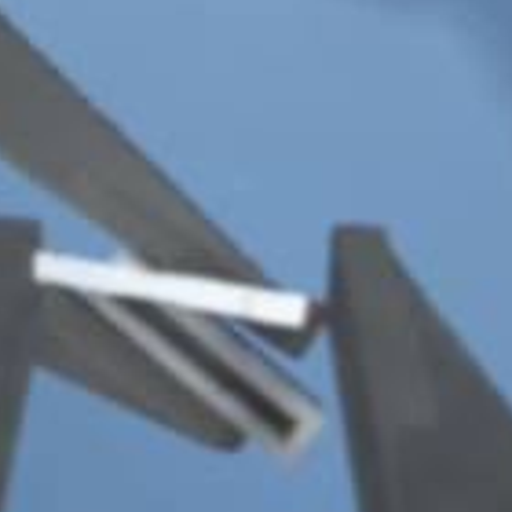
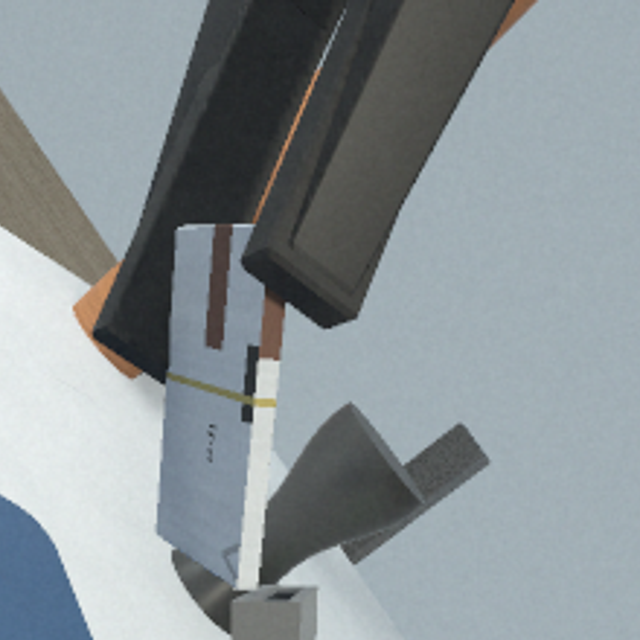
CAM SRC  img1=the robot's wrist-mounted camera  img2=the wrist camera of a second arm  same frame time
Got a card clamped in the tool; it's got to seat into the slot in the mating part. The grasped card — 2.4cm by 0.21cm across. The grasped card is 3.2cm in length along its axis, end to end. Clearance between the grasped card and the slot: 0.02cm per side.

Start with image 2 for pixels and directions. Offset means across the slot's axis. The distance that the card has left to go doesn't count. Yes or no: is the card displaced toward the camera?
No
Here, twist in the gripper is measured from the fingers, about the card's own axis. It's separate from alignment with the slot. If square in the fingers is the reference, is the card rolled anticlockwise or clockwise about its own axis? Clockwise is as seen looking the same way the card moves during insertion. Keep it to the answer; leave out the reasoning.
Clockwise
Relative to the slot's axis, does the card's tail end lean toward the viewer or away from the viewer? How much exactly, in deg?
Toward, 11°
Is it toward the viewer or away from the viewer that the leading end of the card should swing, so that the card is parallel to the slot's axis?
Toward
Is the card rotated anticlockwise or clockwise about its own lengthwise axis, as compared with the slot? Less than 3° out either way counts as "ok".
Anticlockwise
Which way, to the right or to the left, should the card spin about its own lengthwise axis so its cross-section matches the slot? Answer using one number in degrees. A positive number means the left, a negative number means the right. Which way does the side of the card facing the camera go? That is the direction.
30
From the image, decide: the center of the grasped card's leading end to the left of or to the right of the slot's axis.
Left
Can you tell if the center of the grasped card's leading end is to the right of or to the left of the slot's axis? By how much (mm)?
Left, 8 mm
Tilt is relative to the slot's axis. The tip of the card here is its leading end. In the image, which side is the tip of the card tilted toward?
Left
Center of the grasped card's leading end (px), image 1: [249, 298]
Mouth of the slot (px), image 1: [203, 358]
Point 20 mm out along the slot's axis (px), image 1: [189, 370]
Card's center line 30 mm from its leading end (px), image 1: [169, 288]
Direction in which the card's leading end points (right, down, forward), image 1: [0.23, 0.08, 0.97]
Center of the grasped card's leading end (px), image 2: [202, 560]
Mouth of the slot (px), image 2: [279, 592]
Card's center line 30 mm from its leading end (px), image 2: [228, 248]
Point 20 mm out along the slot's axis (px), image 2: [285, 392]
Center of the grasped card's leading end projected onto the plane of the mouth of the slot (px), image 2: [201, 590]
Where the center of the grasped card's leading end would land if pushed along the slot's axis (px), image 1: [250, 297]
